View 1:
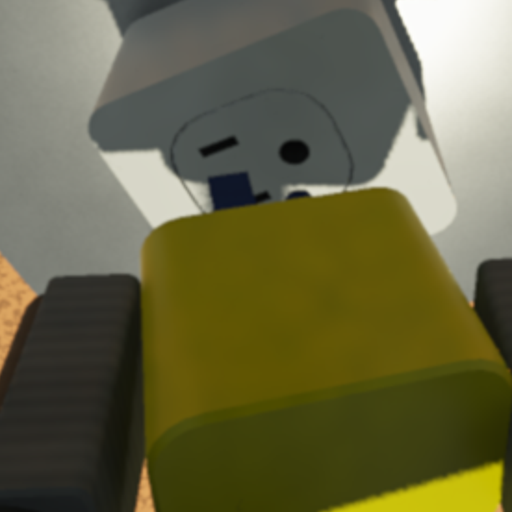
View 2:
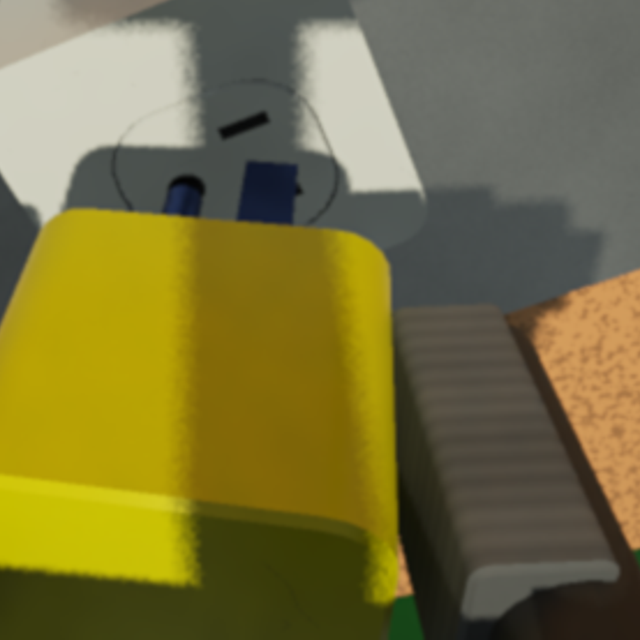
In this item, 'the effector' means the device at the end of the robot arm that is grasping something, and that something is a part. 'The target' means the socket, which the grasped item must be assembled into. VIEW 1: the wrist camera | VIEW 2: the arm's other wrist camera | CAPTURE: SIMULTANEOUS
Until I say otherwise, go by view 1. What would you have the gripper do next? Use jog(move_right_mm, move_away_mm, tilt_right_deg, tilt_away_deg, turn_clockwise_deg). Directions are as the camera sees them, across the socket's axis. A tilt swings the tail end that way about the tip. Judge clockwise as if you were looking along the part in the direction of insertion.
jog(-0.2, -1.9, -11, 5, -22)
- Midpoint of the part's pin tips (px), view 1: (262, 205)
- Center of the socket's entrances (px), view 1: (262, 164)
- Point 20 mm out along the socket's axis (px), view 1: (259, 244)
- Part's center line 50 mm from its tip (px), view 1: (339, 478)
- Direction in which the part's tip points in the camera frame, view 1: [-0.22, -0.42, 0.88]
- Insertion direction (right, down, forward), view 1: [-0.03, -0.49, 0.87]
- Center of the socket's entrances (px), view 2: (226, 175)
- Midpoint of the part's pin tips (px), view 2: (230, 201)
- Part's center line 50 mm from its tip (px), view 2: (160, 588)
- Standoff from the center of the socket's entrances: 9 mm
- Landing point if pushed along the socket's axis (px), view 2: (225, 163)
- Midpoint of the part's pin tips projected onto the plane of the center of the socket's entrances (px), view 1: (263, 173)
